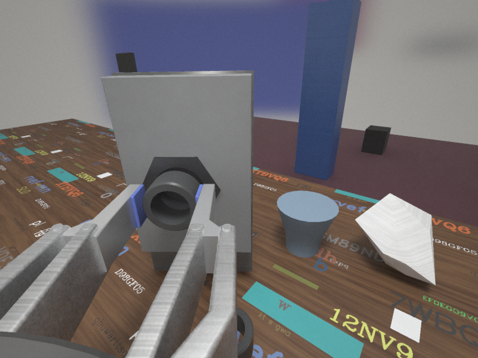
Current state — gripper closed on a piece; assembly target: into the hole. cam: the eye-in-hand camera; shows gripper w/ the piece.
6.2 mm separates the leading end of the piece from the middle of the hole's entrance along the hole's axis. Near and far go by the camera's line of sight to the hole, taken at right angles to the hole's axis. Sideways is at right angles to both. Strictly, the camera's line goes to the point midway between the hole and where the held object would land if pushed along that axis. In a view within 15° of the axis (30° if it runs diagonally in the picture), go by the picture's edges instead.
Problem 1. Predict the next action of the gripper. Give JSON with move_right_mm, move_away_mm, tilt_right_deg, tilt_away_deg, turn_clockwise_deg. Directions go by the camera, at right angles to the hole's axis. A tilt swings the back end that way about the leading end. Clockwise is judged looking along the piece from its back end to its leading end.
{"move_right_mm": 0.0, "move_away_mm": 0.1, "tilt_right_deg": 0, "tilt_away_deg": 0, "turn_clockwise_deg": 0}
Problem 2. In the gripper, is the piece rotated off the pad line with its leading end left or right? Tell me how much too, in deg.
0 deg
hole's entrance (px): (179, 190)
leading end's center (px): (177, 194)
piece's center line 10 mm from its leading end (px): (174, 201)
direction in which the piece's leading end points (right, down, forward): [0.03, -0.43, 0.90]
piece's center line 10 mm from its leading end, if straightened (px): (174, 201)
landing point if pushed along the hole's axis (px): (179, 190)
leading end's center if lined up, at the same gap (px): (177, 194)
